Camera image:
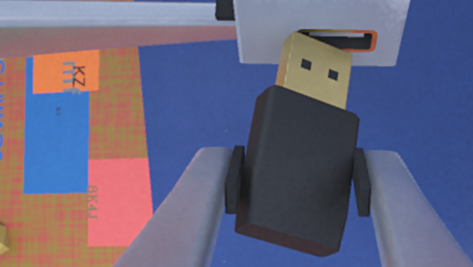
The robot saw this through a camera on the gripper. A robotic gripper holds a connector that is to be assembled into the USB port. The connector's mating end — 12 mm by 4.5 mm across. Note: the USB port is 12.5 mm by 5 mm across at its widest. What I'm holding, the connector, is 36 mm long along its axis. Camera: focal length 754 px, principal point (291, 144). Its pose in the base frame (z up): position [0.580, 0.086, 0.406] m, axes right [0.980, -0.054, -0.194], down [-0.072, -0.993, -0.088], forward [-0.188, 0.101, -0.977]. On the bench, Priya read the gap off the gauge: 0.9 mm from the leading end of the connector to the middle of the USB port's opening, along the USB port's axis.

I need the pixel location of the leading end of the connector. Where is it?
(318, 47)
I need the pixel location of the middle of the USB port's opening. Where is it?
(336, 40)
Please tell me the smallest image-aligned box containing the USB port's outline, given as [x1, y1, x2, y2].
[300, 31, 373, 49]
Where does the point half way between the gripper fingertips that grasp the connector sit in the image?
(298, 160)
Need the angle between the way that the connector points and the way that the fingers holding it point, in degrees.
46°
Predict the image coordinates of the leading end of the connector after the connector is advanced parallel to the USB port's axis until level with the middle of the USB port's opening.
(318, 43)
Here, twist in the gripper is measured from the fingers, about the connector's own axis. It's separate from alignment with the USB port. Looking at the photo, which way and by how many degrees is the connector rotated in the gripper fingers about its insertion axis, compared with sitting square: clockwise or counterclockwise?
clockwise, 26°
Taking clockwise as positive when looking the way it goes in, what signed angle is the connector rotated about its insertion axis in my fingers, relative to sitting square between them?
26°
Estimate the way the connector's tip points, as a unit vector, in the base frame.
[0.13, 0.93, -0.35]
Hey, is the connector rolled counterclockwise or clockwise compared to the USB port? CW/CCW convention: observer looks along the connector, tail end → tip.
Clockwise
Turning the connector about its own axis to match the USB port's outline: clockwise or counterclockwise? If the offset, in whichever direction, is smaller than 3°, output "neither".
Counterclockwise
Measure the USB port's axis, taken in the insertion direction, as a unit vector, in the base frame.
[0.00, 0.93, -0.38]
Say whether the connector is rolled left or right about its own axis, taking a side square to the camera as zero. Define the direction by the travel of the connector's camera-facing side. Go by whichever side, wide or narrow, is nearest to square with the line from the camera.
Right
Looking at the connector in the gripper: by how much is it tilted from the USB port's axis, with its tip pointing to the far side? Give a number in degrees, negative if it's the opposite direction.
-2
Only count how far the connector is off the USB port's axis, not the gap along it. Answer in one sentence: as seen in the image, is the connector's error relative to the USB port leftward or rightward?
Its error is leftward.
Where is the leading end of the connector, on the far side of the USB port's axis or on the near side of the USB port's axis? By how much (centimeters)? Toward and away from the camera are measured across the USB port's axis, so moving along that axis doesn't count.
Far side, 0.08 cm
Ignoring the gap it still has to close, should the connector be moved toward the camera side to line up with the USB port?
Yes
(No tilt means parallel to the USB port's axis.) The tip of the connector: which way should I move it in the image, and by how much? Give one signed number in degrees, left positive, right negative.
7°
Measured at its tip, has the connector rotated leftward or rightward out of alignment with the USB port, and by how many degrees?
Rightward, 7°
